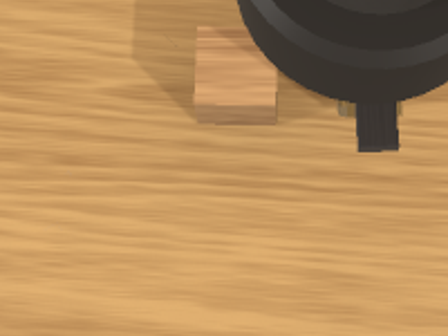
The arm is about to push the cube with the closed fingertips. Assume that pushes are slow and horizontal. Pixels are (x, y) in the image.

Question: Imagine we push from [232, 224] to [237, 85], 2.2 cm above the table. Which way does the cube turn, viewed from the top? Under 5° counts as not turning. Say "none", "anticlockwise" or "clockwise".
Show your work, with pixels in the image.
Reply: In the image, it goes mostly up.
The center of mass is at [237, 76]. Projected to the push's height, it's at [236, 71].
The push's line passes through the center of mass.
Pushing up, through the center of mass, slides it with almost no turn.
Answer: none
